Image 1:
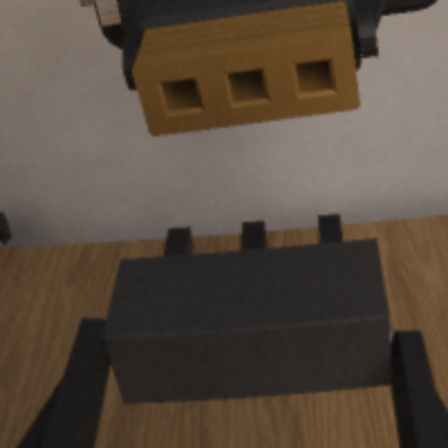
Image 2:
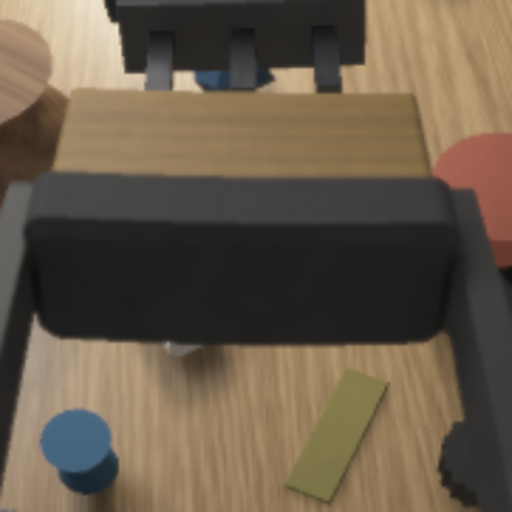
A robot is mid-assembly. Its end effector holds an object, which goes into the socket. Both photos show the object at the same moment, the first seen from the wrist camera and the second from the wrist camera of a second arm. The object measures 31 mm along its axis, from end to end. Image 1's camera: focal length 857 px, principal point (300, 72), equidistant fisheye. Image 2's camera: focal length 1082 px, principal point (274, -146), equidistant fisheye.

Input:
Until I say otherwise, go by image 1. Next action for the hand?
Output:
Swing the object's tail end 4° away from the camera, pivoting on its leading end. Turn it 3° counterclockwise, as seen from its tail end. Move the object 3 mm left and 12 mm towards the camera. Then push it straight in.
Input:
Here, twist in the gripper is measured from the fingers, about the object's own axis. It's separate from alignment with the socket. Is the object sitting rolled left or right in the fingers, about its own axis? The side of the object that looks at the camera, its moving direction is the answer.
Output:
left
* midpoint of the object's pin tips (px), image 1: (254, 230)
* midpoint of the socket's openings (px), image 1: (246, 88)
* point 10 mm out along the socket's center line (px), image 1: (244, 118)
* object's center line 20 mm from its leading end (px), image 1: (251, 312)
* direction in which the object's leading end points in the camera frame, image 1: [-0.02, -0.42, 0.91]
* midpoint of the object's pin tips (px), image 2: (243, 97)
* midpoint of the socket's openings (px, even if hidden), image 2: (242, 143)
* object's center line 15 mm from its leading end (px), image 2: (242, 32)
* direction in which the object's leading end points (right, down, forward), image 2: [0.03, 0.47, -0.88]
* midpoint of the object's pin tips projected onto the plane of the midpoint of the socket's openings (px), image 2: (242, 218)
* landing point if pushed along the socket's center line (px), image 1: (258, 144)
